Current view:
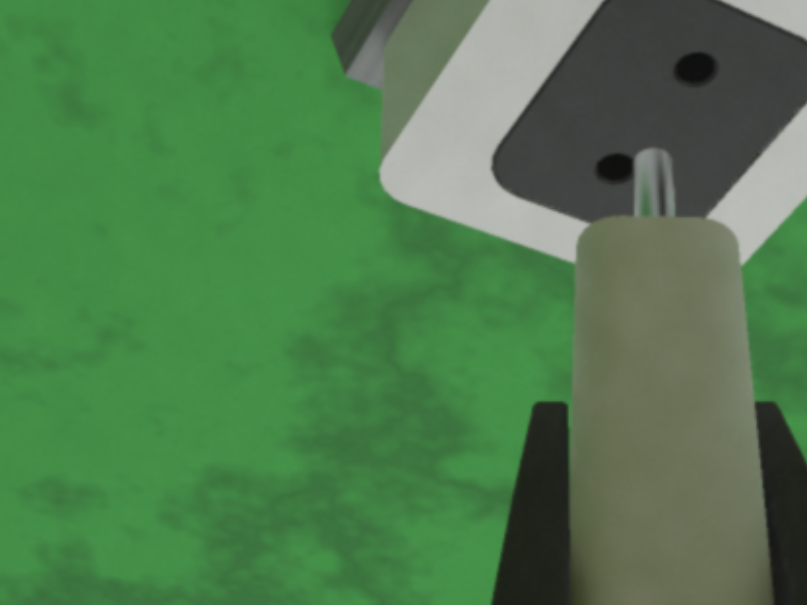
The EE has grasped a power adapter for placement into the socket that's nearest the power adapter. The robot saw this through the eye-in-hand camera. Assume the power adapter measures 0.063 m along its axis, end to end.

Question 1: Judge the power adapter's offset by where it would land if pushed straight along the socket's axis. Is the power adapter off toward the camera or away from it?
toward
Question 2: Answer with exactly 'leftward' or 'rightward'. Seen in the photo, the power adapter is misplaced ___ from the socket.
leftward
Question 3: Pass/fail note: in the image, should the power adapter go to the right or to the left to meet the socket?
To the right
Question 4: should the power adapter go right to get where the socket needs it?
yes
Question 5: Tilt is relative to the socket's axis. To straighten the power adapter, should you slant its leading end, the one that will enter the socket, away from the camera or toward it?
toward
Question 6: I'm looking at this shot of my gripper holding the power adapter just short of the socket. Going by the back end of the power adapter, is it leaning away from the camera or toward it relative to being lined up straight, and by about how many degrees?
Toward the camera, 3.1°
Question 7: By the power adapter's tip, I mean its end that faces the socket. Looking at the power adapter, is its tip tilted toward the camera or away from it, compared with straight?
away
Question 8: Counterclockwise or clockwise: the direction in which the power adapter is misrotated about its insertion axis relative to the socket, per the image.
counterclockwise
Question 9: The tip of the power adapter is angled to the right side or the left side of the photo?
It is angled to the right side.
